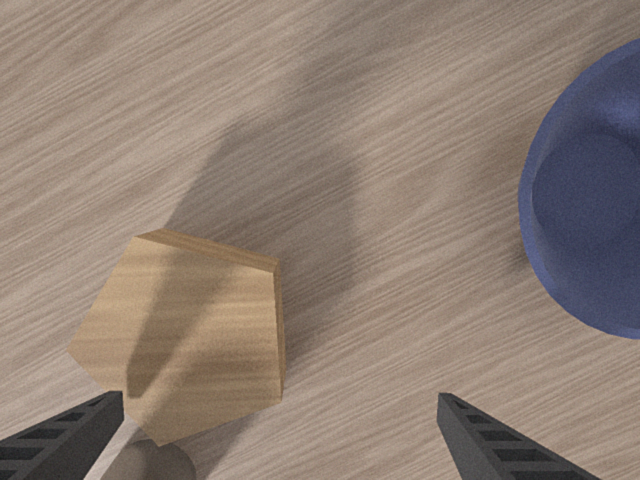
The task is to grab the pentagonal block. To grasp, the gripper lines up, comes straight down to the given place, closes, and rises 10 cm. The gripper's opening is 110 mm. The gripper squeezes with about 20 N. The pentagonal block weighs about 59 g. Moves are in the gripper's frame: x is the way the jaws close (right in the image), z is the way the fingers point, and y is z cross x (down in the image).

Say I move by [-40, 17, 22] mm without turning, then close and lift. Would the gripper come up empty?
Yes

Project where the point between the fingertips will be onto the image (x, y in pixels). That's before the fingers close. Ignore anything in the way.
[189, 412]

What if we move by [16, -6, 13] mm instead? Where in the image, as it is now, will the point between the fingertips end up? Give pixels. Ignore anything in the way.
[326, 372]

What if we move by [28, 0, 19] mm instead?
[354, 378]
